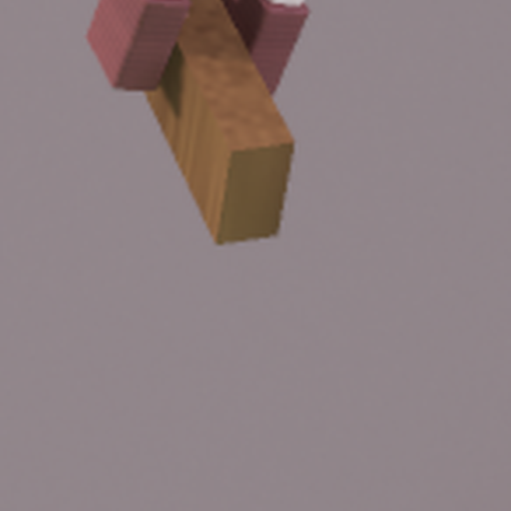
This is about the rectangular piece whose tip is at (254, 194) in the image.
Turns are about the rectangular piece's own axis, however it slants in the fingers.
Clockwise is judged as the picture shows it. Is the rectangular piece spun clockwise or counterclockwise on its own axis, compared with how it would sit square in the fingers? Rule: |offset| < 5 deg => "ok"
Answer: Counterclockwise
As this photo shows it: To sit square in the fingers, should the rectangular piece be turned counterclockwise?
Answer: No
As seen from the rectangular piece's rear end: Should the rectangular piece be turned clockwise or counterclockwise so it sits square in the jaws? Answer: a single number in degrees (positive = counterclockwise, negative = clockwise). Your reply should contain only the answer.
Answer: +14
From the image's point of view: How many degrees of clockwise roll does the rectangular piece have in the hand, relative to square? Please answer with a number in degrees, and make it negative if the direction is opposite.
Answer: -14
